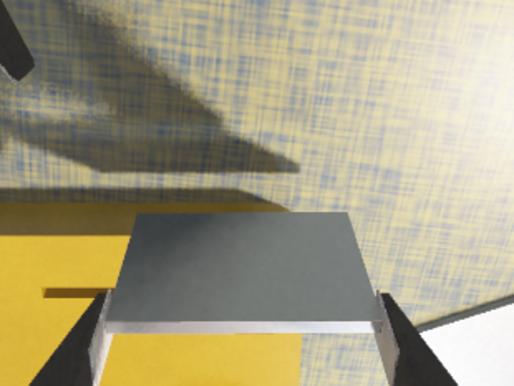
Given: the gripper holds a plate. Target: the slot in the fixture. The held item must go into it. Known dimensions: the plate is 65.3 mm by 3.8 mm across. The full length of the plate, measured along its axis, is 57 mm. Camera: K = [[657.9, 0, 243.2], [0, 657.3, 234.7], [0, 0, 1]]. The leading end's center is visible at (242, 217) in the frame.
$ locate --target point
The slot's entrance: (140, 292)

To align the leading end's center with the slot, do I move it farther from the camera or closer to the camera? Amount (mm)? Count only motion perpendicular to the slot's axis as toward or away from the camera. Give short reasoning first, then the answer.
Leading end at (242, 217), slot at (140, 292)
Gap along the axis ≈ 0.4 mm
Pushed straight in, it lands at (242, 217)
Its miss has a component of 89.1 px closer to the camera
Scale that way ≈ 2.66 px/mm
Offset = 89.1 / 2.66 = 33.5 mm
Final answer: farther, 33.5 mm
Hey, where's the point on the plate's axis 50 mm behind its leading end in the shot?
(243, 310)
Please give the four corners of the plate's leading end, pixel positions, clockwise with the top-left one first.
(137, 212), (347, 211), (346, 222), (138, 223)
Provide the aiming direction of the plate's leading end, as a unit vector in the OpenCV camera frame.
[-0.01, -0.48, 0.88]
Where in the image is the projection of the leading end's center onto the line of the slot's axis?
(140, 293)
